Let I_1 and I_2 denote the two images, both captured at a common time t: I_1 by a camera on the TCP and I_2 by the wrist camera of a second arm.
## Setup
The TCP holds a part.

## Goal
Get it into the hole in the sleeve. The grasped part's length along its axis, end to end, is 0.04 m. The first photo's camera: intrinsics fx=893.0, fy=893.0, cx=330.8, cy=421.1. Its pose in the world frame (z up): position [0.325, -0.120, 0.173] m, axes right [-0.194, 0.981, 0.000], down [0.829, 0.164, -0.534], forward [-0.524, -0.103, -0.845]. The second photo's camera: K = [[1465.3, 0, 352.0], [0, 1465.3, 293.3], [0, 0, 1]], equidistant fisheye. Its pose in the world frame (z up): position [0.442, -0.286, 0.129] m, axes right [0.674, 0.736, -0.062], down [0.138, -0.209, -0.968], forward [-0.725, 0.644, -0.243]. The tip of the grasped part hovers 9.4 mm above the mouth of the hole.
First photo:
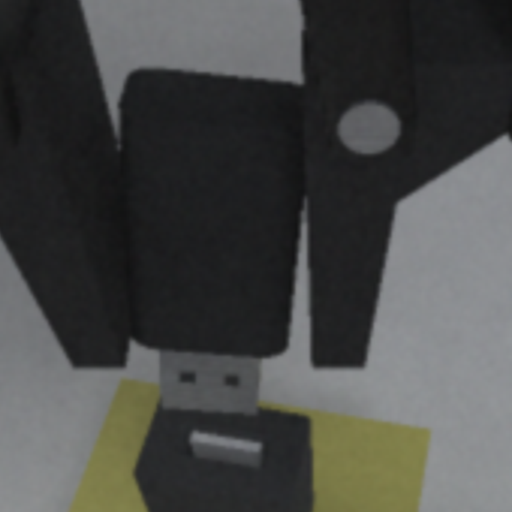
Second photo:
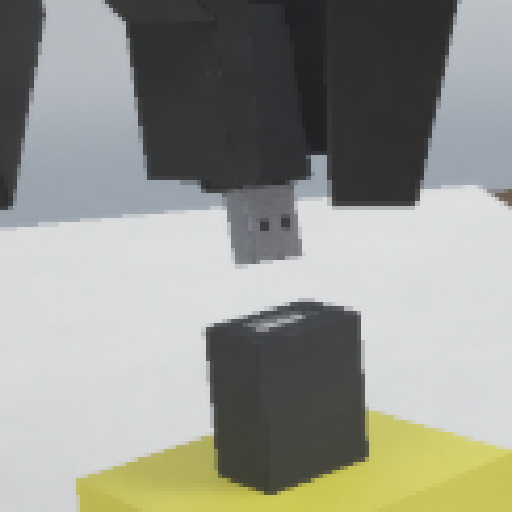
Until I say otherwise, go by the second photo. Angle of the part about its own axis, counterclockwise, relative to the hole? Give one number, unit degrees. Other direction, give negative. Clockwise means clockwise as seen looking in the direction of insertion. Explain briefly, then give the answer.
Across its lower end, its midline runs from (259, 263) to (280, 259)
Matched to the hole, that would run from (261, 263) to (278, 260)
So it's rolled about 11° counterclockwise
Final answer: 11
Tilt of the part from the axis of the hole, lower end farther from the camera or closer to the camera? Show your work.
If it were straight, the part would be seen about 77° from end-on
It's seen about 90° from end-on
Its back end leans 90 - 77 = 13° farther from the camera, so its lower end points closer to the camera
Final answer: closer
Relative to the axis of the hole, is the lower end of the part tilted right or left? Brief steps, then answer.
Lower end at (269, 261)
10 mm back along its center line: (259, 198)
If it were straight, that would be at (265, 199)
The difference has a component of 5.3 px left
At about 6.42 px/mm, that's 5.3 / 6.42 = 0.8 mm
Its back end leans asin(0.8 / 10) = 5° that way, so its lower end points right
Final answer: right
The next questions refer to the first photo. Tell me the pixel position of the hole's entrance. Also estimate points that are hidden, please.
(223, 444)
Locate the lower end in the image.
(210, 399)
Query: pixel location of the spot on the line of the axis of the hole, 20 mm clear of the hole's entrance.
(205, 356)
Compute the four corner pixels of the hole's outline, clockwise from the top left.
(183, 421), (273, 436), (264, 468), (173, 452)
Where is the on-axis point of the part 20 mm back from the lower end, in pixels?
(213, 271)
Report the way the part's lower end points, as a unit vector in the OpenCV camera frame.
[-0.11, 0.69, 0.71]
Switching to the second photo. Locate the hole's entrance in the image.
(282, 318)
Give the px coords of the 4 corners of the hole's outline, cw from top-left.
(241, 325), (302, 308), (322, 312), (261, 330)
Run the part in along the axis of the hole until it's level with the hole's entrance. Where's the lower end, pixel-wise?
(274, 319)
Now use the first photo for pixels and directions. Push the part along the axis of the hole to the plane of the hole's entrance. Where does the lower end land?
(218, 438)
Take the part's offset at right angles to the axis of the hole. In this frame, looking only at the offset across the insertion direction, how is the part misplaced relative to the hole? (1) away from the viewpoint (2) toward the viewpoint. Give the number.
1
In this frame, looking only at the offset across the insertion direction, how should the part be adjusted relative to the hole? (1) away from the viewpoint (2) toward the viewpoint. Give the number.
2
